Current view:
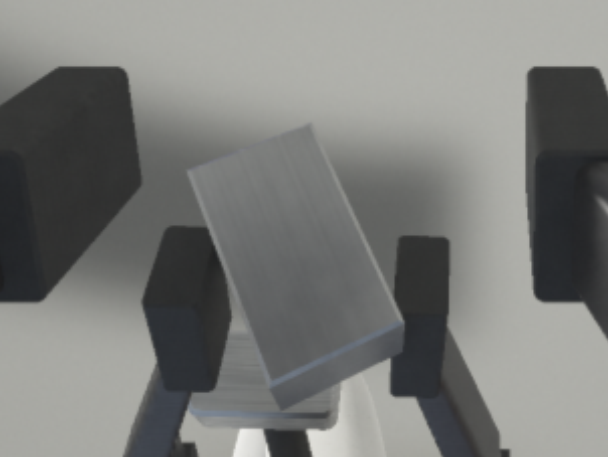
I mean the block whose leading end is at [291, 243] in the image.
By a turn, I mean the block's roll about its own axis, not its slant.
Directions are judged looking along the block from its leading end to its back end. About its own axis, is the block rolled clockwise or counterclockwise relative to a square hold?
counterclockwise
